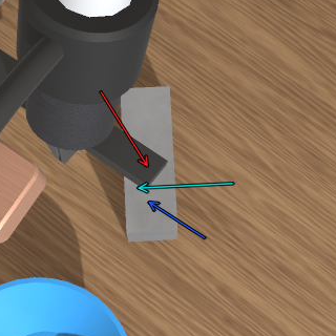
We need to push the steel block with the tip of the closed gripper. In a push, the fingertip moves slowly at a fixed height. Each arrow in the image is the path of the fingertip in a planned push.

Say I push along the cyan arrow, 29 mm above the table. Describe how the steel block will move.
It slides, and turns clockwise by about 30° (seen from above).
